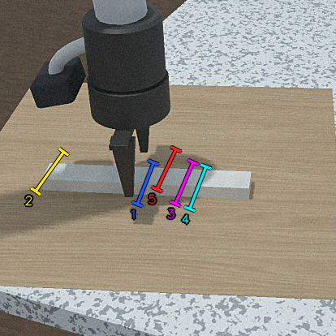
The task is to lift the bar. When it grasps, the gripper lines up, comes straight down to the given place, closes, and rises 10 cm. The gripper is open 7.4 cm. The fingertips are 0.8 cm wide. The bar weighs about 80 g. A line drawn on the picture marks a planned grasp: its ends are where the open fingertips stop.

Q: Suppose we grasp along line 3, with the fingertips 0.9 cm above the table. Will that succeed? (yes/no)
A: yes
